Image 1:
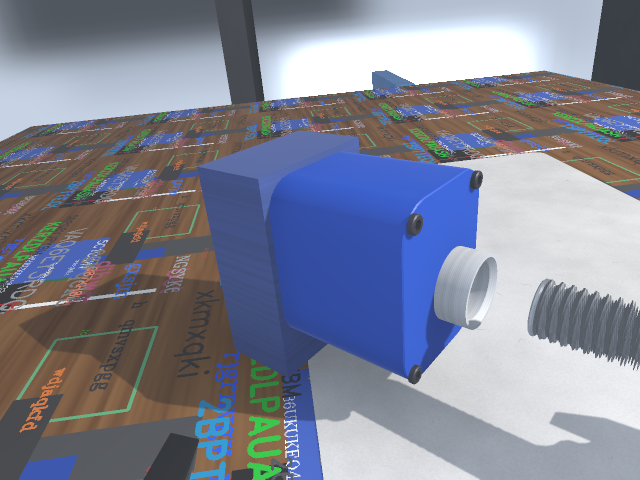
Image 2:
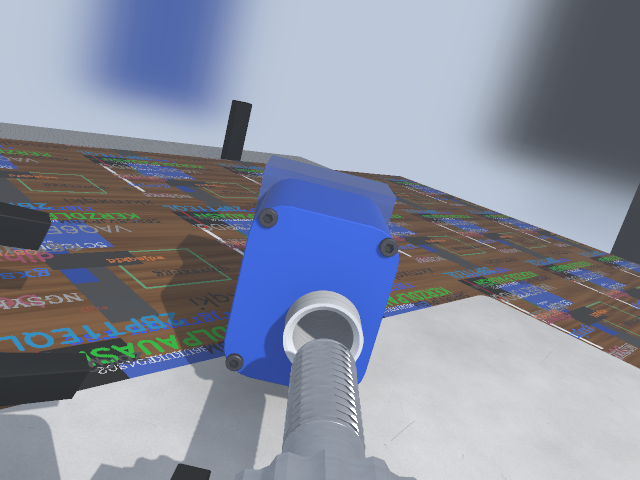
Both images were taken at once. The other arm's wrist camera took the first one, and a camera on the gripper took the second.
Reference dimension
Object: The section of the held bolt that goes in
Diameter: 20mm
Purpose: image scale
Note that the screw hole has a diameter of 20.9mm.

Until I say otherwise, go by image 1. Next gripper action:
It's lined up and straight, so push it straight in.
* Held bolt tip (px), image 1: [537, 306]
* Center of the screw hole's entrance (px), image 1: [482, 291]
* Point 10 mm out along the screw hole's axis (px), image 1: [512, 300]
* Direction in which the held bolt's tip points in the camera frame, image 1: [-0.76, -0.22, 0.61]
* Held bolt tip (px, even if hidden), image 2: [323, 366]
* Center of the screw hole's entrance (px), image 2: [323, 340]
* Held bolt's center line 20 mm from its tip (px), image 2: [323, 402]
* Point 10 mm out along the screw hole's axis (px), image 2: [323, 354]
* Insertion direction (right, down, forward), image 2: [0.00, -0.28, 0.96]
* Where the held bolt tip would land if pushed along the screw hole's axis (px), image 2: [323, 339]
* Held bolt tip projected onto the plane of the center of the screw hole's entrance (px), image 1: [482, 290]
